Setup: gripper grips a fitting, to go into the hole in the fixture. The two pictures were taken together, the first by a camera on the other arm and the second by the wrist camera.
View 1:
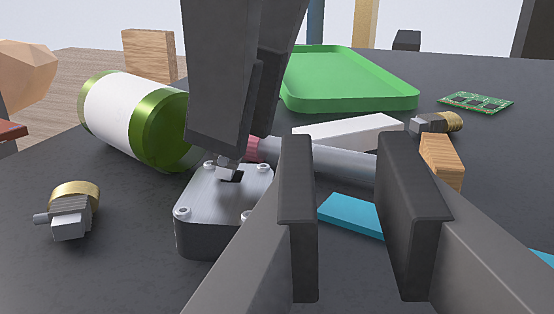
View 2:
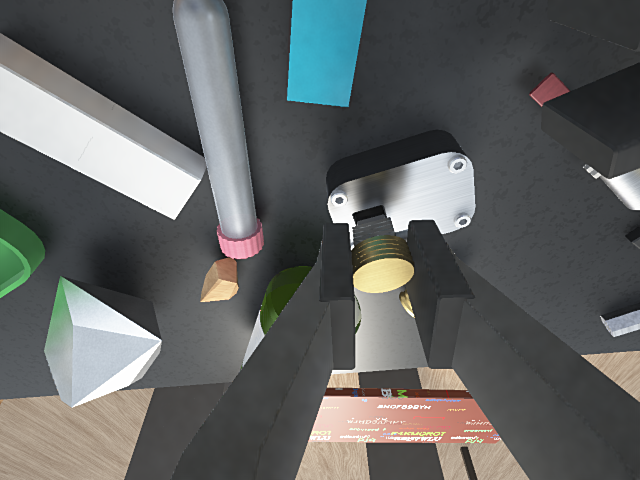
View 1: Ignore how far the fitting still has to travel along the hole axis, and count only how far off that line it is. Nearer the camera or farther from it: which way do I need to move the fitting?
Nearer the camera.

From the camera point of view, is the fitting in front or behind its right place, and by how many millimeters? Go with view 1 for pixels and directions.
Behind, 0.7 mm

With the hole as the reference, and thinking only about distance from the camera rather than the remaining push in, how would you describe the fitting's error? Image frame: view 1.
Further from the camera than the target

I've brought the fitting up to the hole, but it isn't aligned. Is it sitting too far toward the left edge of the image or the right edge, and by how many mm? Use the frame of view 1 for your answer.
The left edge, 3.6 mm

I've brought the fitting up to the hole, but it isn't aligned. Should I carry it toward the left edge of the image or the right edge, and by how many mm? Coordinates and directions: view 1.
The right edge, 3.6 mm

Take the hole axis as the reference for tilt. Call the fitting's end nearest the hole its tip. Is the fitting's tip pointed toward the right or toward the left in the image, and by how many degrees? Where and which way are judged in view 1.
Toward the left, 11°

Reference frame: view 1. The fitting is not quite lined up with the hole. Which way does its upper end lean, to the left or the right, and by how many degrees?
To the right, 11°

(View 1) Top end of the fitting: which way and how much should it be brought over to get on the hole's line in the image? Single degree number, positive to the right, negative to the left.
-11°

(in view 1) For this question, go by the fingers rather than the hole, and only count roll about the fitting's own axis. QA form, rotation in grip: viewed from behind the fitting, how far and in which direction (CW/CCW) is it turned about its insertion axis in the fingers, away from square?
15° CCW
